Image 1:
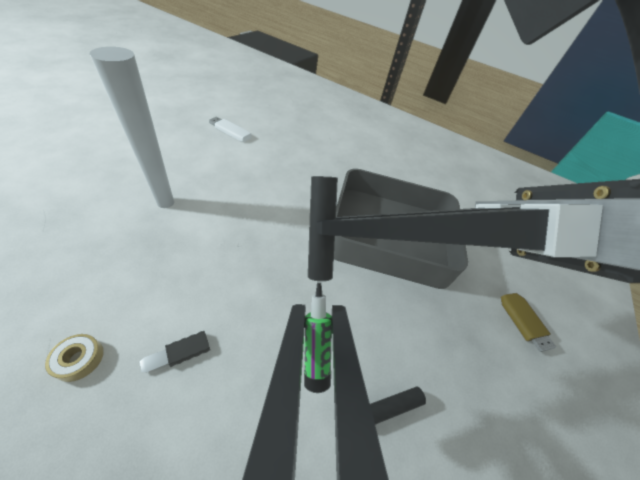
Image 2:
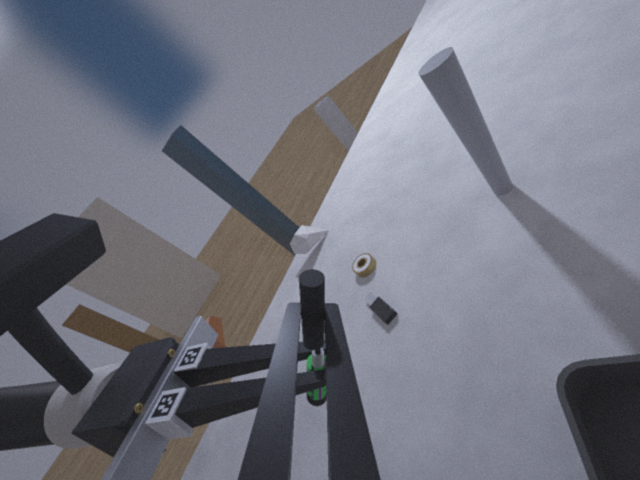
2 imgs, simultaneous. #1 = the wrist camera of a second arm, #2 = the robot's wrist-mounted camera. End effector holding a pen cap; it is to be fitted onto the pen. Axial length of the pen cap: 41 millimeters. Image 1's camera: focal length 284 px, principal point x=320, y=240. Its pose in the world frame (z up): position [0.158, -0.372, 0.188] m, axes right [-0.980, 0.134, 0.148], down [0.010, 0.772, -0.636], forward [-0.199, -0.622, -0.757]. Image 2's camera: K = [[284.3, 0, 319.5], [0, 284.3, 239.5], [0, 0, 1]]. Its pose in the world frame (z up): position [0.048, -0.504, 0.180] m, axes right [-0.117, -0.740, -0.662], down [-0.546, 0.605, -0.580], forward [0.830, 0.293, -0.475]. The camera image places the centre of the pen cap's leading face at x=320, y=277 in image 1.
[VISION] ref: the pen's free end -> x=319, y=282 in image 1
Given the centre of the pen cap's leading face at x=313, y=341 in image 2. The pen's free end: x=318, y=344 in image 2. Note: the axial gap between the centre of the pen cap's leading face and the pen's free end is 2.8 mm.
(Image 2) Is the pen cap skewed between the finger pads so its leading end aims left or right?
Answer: right

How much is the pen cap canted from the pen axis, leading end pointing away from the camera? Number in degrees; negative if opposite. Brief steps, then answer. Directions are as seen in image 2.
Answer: Leading end at x=313, y=341
30 mm back along its center line: x=312, y=296
If it were straight, that would be at x=314, y=295
The difference has a component of 1.2 px towards the camera
At about 1.7 px/mm, that's 1.2 / 1.7 = 0.7 mm
Its rear end leans asin(0.7 / 30) = 1° that way, so its leading end points away from the camera
Final answer: 1

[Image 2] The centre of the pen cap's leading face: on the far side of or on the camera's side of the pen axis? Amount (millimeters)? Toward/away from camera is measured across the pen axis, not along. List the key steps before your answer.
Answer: Image 2: leading end at x=313, y=341, pen at x=318, y=344
Image 1: leading end at x=320, y=277, pen at x=319, y=282
Let g be the gap along the axis, d the offset away from image 2's camera, and s the offset to the right in image 2
s ≈ -2.1 mm
In image 2 it looks 1.5 mm out along the axis: 0.6 g + 0.8 d + 0.01 s = 1.5
In image 1 it looks 2.1 mm out along the axis: 0.96 g - 0.02 d + 0.28 s = 2.1
Solving: g = 2.8 mm, d = -0.2 mm
Final answer: camera's side, 0.2 mm
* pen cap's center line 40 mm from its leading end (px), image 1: x=324, y=178
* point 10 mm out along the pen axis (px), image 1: x=319, y=259
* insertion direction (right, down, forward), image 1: [-0.02, 0.99, 0.13]
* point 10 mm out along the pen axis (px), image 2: x=318, y=331
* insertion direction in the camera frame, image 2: [-0.02, 0.84, 0.55]
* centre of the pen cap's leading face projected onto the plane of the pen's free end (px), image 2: x=313, y=344
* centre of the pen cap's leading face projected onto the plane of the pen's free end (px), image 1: x=320, y=284
